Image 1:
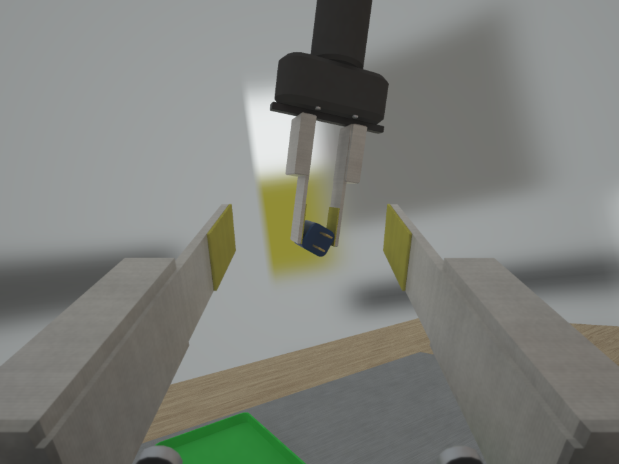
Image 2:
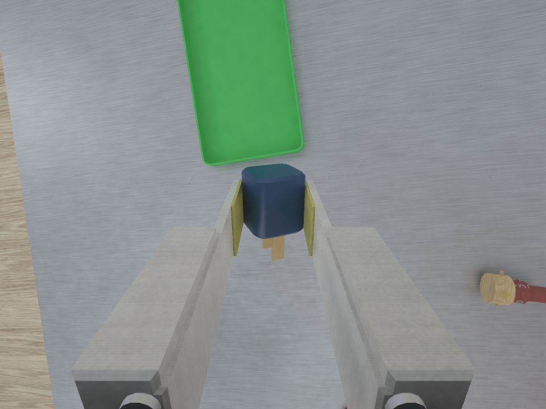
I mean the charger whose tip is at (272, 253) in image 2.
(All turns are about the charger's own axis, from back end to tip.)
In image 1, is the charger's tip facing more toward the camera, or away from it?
toward
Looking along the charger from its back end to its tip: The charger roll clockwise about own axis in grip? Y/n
no
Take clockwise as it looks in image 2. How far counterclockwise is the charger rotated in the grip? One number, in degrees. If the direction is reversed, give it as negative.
23
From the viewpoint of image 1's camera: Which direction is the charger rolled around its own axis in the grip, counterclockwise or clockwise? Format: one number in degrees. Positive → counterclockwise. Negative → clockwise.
-23
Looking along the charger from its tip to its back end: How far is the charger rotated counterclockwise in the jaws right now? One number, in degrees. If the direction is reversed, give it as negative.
-23
